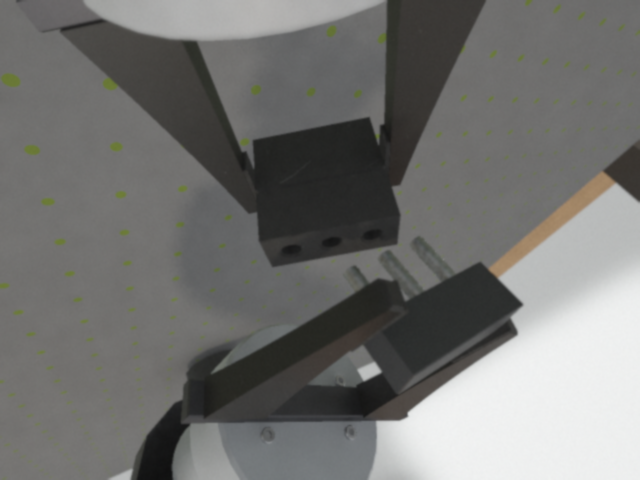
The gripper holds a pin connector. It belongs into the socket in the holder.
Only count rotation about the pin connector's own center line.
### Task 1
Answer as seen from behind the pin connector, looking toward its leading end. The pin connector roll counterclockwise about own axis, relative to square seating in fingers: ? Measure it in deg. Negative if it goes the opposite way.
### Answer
+29

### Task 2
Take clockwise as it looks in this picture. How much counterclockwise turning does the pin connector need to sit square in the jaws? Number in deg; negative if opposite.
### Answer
-29

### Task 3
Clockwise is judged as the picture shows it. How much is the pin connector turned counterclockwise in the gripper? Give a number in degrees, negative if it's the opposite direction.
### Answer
+29
